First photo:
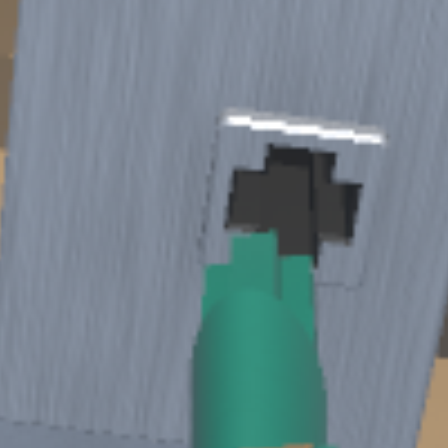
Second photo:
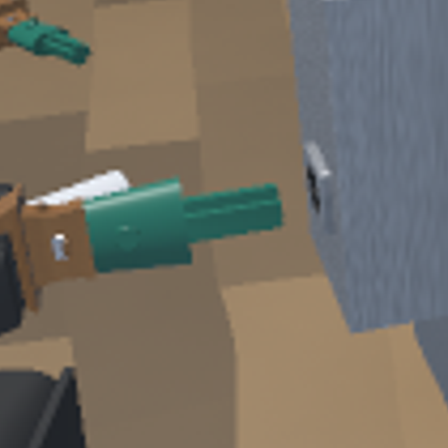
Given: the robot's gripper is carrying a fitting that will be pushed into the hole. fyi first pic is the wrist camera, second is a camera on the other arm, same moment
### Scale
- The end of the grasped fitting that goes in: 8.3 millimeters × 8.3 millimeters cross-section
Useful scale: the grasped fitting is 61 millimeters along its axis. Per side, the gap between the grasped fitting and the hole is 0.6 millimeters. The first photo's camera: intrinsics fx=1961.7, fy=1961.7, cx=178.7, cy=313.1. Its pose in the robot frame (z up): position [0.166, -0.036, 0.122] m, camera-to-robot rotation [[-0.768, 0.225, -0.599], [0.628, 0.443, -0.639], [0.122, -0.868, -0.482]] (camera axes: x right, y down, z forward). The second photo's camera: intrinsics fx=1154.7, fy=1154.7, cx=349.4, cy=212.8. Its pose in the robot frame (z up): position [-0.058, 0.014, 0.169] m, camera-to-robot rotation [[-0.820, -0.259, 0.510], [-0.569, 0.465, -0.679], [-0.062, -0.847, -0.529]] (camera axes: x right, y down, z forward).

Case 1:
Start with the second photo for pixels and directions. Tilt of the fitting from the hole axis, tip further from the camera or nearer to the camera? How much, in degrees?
0°
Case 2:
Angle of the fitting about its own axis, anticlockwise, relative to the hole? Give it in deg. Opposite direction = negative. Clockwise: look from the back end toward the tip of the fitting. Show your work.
Across its tip, its midline runs from (276, 185) to (282, 224)
Matched to the hole, that would run from (277, 187) to (281, 222)
So it's rolled about 15° anticlockwise
Answer: 15
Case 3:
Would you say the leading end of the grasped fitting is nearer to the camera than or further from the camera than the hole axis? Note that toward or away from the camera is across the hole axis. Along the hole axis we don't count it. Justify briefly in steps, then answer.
The second photo: tip at (279, 205), hole at (313, 189)
The first photo: tip at (260, 278), hole at (292, 206)
Let g be the gap along the axis, d the offset away from the second photo's camera, and s the offset downward in the second photo
s ≈ 1.8 mm
In the second photo it looks 7.1 mm out along the axis: 0.99 g + 0.14 d = 7.1
In the first photo it looks -2.7 mm across the axis (right is positive): -0.93 d + 0.37 s = -2.7
Solving: g = 6.7 mm, d = 3.6 mm
Answer: further
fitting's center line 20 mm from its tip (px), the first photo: (258, 410)
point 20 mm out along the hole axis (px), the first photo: (295, 328)
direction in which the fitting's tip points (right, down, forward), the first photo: [0.04, -0.47, 0.88]
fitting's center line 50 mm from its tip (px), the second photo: (17, 249)
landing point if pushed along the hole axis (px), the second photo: (312, 199)
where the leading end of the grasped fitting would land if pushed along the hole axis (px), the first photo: (260, 240)
